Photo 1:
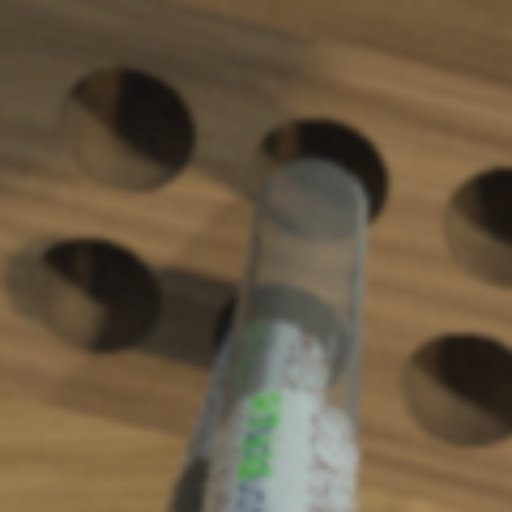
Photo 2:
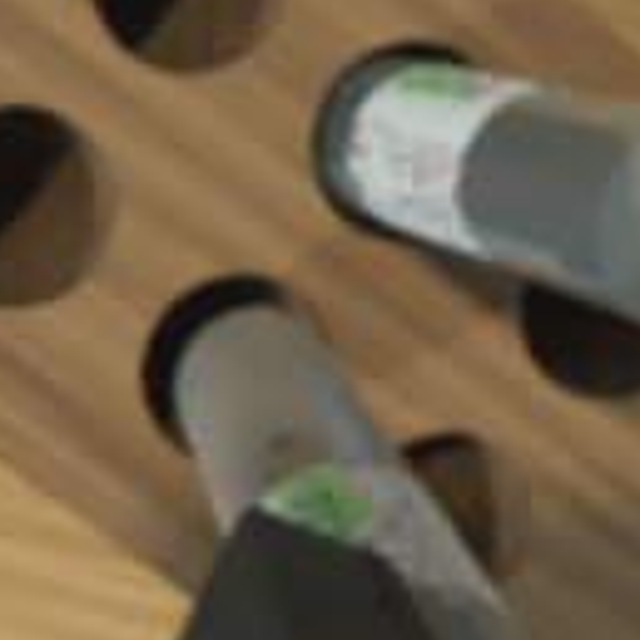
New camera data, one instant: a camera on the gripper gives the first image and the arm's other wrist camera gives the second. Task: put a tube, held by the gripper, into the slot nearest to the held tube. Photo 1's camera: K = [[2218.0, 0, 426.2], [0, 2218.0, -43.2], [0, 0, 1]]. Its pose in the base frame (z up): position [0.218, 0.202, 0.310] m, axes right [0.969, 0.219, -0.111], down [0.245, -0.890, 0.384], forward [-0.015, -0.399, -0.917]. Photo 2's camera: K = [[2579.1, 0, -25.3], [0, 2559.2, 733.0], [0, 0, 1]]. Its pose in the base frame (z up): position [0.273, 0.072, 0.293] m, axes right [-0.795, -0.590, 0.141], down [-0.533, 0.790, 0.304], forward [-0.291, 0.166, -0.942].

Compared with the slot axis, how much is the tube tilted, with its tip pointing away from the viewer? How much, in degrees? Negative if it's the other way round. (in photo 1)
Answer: 7
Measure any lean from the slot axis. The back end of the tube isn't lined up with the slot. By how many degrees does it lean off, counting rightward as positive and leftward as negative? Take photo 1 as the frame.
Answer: +5°
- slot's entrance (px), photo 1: (319, 179)
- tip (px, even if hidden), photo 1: (310, 209)
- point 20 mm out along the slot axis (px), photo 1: (291, 266)
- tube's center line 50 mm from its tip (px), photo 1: (288, 429)
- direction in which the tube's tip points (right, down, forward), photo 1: [-0.01, -0.31, 0.95]
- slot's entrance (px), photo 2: (236, 371)
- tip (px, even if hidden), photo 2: (255, 385)
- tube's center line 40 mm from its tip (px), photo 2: (316, 506)
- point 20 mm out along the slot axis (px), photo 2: (297, 415)
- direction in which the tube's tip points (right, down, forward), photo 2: [0.00, -0.33, 0.94]
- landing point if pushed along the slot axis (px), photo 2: (235, 370)
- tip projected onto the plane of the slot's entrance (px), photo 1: (320, 179)
